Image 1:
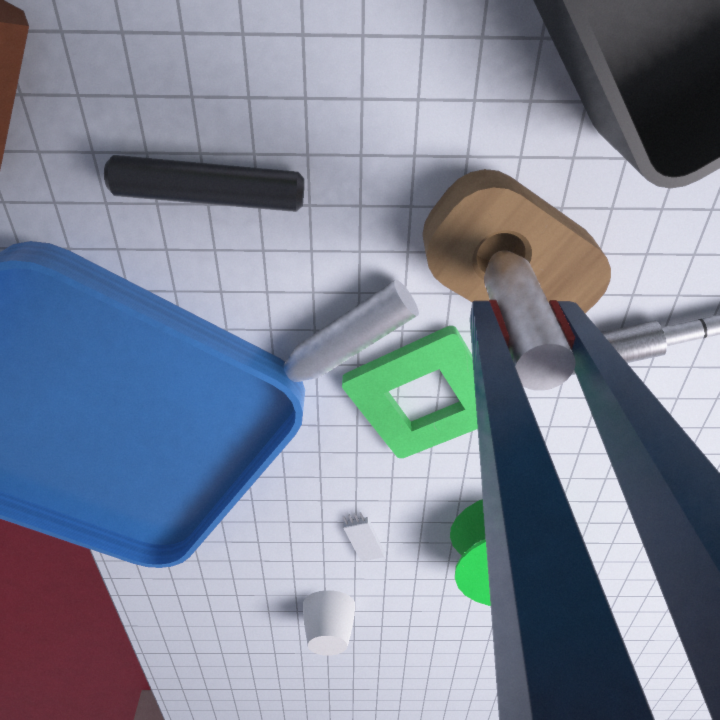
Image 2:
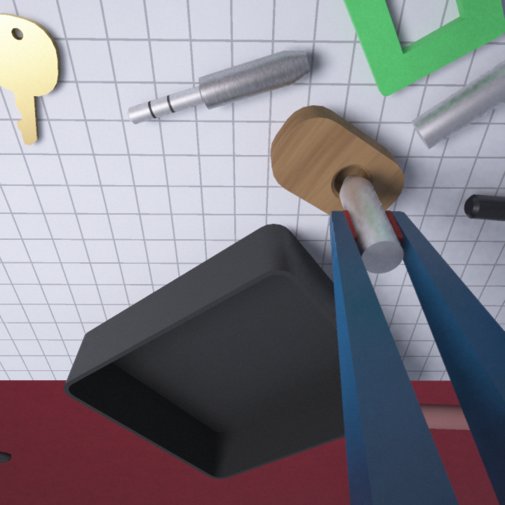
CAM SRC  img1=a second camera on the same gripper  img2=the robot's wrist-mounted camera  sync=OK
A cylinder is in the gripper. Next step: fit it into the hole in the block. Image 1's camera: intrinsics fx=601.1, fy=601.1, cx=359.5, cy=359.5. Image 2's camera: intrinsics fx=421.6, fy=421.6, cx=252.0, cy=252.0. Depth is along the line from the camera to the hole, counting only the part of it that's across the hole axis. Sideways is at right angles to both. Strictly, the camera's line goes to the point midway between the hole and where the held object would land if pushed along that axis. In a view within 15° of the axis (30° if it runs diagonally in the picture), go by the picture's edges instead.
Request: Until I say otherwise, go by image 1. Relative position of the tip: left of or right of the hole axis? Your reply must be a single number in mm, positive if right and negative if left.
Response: -0.4

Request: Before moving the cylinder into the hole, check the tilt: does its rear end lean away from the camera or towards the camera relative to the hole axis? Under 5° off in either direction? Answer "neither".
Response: neither

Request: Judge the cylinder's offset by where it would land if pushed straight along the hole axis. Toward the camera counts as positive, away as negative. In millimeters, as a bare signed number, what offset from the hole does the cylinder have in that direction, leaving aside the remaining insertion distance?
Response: -0.8

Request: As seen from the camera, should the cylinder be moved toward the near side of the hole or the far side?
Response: near
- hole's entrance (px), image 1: (502, 257)
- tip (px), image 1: (502, 262)
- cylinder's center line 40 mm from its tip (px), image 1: (536, 347)
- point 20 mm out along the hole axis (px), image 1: (517, 295)
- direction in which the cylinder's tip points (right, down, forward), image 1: [-0.01, -0.61, 0.79]
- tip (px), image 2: (352, 183)
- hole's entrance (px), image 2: (351, 183)
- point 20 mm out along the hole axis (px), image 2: (362, 210)
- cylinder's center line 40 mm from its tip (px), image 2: (376, 243)
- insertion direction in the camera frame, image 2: [-0.01, -0.61, 0.79]
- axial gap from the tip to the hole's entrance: 1.3 mm
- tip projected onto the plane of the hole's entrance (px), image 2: (352, 181)
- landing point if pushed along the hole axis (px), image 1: (501, 260)

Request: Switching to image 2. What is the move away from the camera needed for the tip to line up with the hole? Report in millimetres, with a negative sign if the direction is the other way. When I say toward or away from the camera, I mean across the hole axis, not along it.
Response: 0.8

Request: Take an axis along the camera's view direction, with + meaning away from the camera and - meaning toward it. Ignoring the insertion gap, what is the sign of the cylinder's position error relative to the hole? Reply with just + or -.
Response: -
